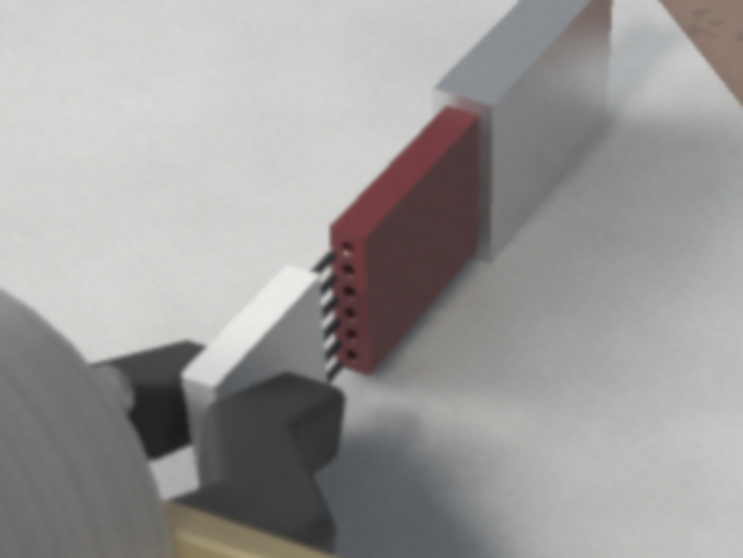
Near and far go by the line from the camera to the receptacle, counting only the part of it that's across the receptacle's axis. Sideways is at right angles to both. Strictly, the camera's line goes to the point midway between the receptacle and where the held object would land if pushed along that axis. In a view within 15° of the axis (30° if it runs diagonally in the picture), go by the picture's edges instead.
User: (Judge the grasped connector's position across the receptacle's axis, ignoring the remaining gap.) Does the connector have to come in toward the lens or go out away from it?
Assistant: out
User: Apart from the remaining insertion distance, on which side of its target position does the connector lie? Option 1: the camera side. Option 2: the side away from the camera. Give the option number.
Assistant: 1
